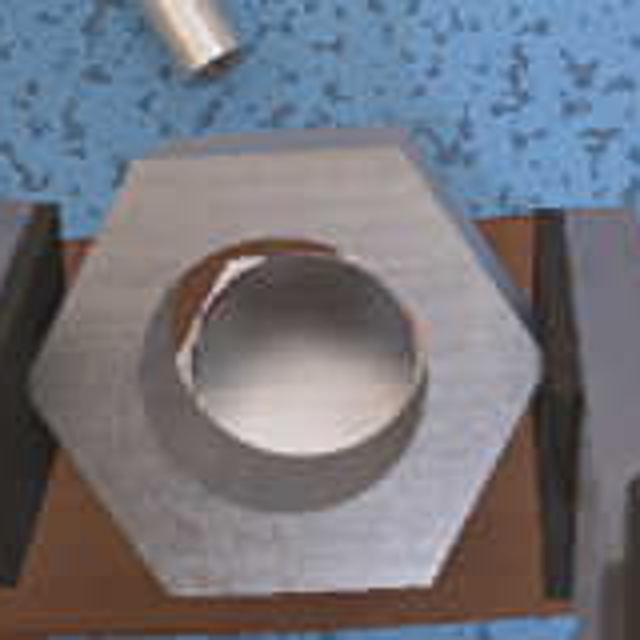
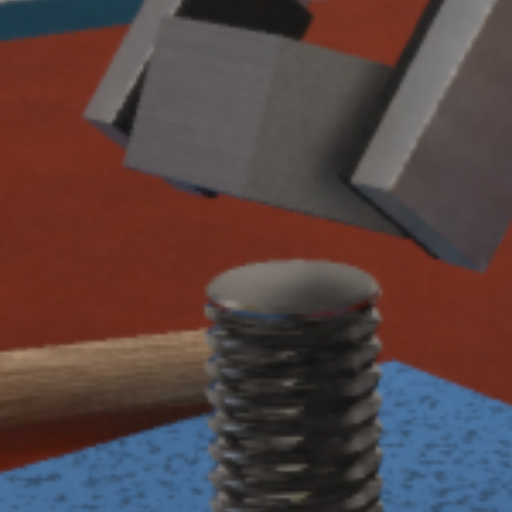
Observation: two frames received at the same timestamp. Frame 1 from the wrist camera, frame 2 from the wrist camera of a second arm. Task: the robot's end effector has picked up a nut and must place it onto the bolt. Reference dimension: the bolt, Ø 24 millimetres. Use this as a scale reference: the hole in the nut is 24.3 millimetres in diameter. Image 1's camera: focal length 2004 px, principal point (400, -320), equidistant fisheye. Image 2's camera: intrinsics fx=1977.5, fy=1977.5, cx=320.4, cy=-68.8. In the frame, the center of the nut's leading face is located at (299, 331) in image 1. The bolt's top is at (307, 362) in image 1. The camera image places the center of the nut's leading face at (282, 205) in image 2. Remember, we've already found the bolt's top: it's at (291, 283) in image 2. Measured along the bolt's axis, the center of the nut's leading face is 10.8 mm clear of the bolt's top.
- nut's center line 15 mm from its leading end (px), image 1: (287, 364)
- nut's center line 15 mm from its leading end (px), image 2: (309, 95)
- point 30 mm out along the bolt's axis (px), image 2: (286, 61)
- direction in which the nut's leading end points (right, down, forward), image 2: [-0.24, 0.96, -0.12]
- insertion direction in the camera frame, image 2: [0.02, 0.99, 0.12]
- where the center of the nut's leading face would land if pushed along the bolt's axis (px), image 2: (283, 285)
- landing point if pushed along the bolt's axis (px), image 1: (307, 348)

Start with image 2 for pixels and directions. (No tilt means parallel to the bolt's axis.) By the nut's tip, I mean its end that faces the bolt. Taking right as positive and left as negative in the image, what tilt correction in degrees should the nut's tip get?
15°

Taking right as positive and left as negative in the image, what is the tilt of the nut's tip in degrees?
-15°

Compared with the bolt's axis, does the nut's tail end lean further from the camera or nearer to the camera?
further

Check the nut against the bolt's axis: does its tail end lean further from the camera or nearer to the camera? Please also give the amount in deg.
14 degrees further

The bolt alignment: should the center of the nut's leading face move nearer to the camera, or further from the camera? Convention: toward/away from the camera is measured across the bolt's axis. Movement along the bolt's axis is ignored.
further

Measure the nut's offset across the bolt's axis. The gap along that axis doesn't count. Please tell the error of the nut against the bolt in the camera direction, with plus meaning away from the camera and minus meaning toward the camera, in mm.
-1.0 mm

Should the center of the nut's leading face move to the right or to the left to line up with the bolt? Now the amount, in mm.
1.1 mm right

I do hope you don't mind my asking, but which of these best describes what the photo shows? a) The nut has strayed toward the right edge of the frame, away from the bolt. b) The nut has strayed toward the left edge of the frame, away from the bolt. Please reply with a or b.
b

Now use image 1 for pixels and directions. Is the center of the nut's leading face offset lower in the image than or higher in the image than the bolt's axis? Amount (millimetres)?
1.5 mm higher
